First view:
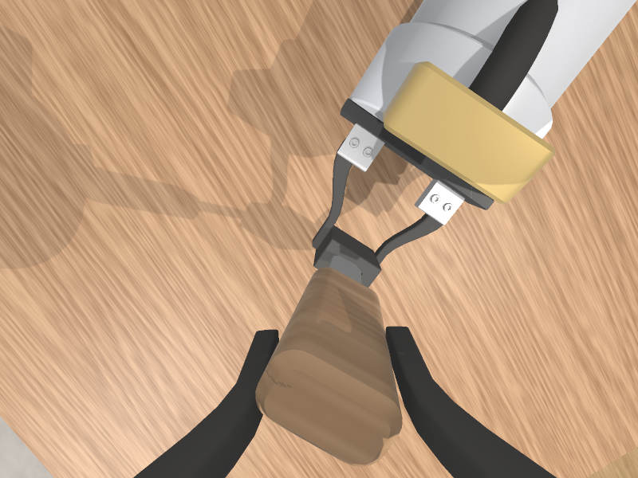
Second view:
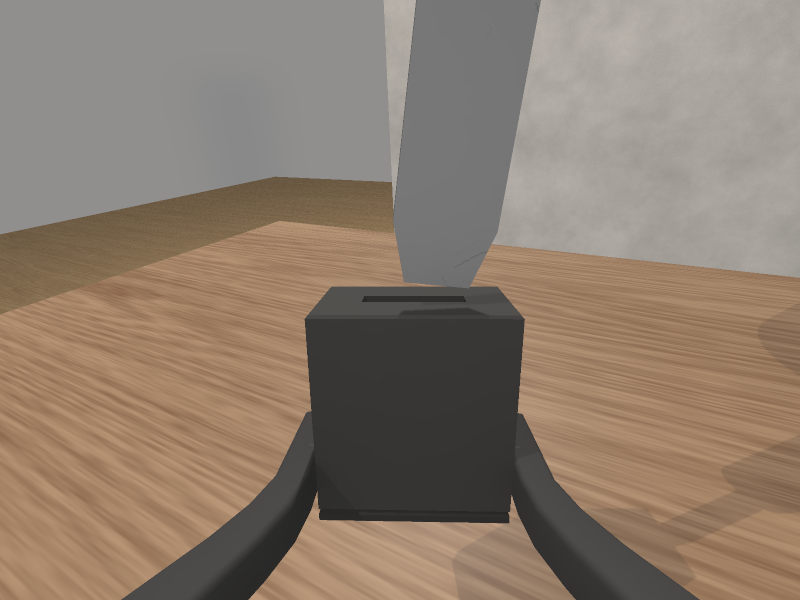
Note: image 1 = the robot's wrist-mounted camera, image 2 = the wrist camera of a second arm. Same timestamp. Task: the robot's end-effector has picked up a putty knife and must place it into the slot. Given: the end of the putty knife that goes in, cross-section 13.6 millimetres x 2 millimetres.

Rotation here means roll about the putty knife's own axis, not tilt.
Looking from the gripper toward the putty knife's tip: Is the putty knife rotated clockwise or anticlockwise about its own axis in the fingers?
clockwise
